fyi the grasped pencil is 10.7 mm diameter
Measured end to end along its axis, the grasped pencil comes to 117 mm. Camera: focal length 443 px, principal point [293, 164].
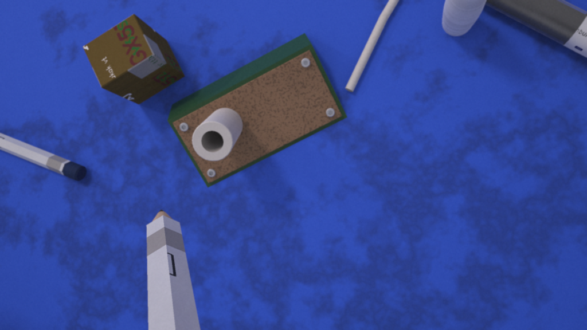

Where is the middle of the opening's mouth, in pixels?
[212, 141]

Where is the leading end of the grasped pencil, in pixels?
[161, 211]

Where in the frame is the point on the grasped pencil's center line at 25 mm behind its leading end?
[164, 243]

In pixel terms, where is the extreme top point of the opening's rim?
[211, 130]

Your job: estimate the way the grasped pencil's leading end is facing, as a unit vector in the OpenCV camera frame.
[-0.31, -0.27, 0.91]

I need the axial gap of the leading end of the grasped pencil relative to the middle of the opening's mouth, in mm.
87.7

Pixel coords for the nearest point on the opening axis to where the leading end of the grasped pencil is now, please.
[165, 201]

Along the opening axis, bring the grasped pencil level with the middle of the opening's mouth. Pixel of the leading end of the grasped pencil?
[209, 148]

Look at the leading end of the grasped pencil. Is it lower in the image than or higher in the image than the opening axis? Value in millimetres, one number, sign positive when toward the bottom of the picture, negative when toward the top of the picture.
3.5

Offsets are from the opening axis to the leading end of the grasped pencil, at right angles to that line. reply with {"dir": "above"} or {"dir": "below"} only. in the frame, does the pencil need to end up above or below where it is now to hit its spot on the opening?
{"dir": "above"}

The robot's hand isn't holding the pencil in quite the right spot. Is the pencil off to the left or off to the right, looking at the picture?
It's off to the left.

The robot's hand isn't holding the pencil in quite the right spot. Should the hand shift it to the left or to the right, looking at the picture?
It should shift it to the right.
